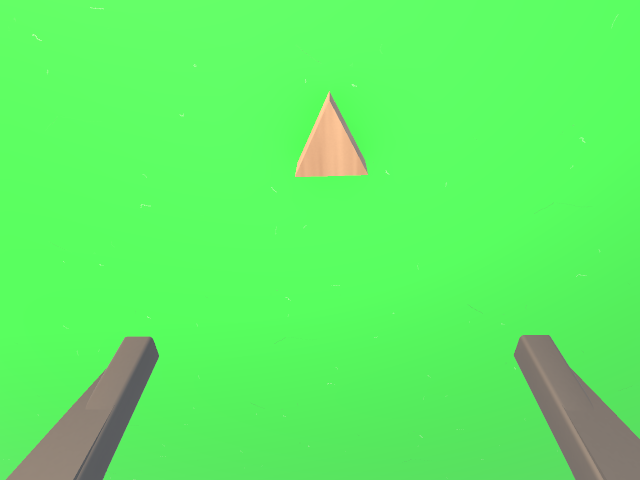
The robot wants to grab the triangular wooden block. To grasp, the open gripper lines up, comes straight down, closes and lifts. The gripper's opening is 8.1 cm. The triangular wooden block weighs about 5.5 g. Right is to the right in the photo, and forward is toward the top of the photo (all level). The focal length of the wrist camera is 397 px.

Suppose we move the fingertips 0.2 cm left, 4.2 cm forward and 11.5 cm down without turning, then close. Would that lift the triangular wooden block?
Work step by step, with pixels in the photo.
Open fingertips: (231, 64) and (427, 59)
Their height above the table: 0.3 cm
Way in: clear.
Between the pads: nothing. They close 1.0 cm to the side of it.
Answer: No.
